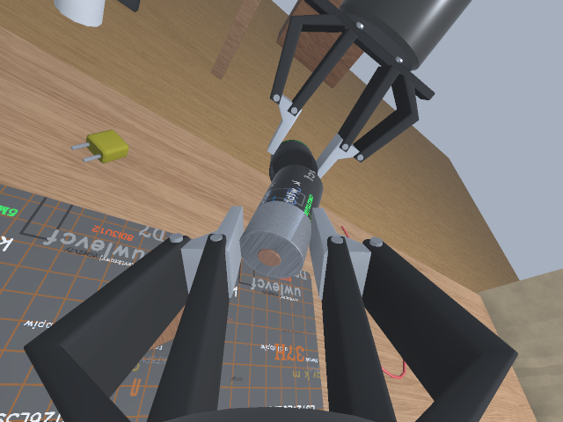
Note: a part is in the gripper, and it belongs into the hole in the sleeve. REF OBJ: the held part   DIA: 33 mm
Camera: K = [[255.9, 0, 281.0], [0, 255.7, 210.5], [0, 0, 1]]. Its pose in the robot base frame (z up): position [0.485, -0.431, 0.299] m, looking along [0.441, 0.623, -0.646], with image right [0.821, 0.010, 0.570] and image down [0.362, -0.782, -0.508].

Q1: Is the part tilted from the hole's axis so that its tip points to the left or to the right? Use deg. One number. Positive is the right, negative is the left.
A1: 18.3
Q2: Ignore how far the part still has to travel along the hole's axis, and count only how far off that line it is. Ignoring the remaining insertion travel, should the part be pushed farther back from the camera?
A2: No.
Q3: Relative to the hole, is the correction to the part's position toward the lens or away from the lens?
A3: Toward the lens
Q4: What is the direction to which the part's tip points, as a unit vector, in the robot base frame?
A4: [0.32, 0.95, -0.01]
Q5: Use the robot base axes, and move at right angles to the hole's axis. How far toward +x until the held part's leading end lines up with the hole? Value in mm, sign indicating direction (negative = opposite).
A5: -2.1
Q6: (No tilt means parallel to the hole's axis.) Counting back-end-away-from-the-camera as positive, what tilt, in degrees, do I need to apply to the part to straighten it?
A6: -11.2 degrees
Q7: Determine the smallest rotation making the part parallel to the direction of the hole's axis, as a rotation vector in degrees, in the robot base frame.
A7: [-20, 7, 4]
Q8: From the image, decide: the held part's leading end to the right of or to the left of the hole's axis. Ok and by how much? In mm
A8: 1.4 mm right
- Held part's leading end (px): [298, 187]
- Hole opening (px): [293, 172]
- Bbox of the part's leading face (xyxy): [274, 164, 323, 207]
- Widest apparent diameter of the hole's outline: 45 px
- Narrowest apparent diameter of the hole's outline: 43 px
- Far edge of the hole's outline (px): [297, 192]
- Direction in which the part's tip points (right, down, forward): [0.27, -0.62, 0.74]
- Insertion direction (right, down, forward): [-0.01, -0.43, 0.90]
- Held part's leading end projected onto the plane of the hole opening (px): [295, 174]
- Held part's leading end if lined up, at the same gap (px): [295, 185]
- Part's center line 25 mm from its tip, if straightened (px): [300, 202]
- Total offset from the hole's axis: 2.2 mm
